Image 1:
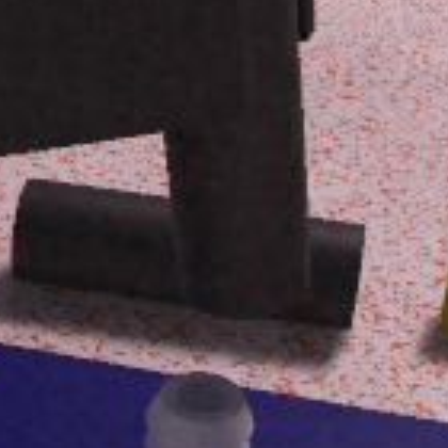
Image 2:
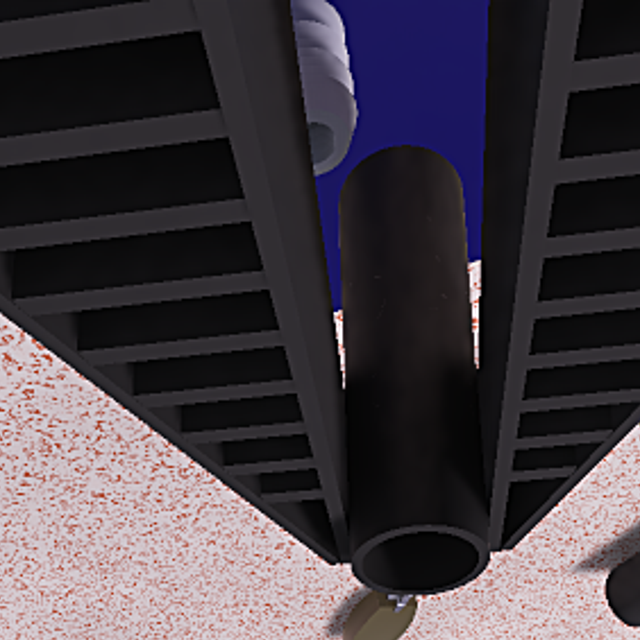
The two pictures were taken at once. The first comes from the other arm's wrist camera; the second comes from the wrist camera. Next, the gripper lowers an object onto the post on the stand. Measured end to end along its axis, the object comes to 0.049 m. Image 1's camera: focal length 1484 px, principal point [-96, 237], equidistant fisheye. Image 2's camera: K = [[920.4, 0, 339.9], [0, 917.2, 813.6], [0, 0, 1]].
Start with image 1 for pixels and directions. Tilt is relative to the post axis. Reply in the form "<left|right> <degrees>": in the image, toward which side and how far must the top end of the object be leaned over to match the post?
right 9
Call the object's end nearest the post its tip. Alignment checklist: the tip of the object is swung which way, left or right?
right
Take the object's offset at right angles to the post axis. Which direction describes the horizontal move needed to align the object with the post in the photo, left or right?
Left
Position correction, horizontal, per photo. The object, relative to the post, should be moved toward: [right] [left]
Left
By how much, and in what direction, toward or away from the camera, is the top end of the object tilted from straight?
3° toward the camera
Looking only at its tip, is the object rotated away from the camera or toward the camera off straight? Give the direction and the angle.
Away from the camera, 3°
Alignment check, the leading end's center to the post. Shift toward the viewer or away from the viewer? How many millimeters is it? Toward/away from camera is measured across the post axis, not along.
Toward, 9 mm
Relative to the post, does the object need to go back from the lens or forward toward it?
Forward toward the lens, 9 mm.
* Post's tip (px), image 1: [202, 396]
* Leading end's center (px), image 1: [245, 281]
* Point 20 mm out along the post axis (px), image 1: [220, 242]
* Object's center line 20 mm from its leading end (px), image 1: [233, 125]
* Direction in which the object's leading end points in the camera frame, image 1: [0.18, 0.84, 0.51]
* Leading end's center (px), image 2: [400, 202]
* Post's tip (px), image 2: [311, 144]
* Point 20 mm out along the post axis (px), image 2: [334, 291]
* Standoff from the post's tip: 10 mm
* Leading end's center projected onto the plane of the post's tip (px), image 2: [388, 129]
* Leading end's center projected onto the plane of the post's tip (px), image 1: [235, 354]
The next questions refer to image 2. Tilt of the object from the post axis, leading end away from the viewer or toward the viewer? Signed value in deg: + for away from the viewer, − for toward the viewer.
8
